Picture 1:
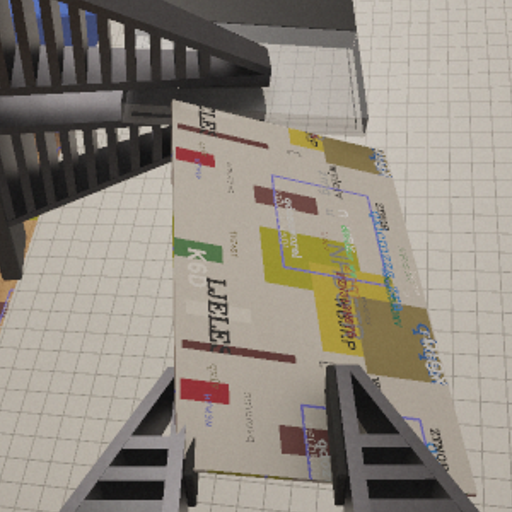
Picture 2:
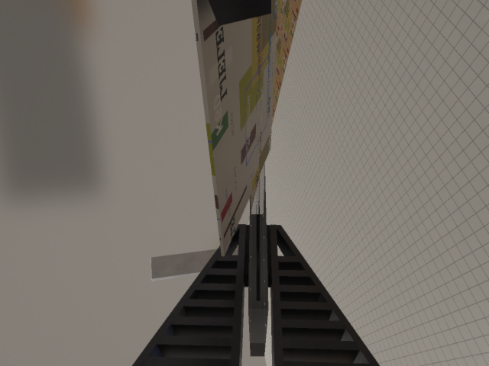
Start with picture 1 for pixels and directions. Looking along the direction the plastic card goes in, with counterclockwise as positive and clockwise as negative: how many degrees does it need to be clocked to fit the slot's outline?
17°
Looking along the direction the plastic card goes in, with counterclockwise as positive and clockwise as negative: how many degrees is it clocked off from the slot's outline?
-17°
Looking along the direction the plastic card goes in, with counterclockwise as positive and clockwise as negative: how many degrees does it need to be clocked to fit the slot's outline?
17°
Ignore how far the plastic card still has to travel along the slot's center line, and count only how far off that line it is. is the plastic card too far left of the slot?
no
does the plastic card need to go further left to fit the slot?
yes
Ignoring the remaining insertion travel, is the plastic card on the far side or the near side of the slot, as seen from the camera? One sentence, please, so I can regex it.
It is on the near side.
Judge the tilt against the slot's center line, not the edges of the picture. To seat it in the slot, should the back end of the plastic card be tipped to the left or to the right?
left
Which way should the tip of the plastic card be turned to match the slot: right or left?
Right
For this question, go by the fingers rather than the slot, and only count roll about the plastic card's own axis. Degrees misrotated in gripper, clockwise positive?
+22°
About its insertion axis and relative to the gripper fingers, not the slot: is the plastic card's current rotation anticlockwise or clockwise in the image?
clockwise
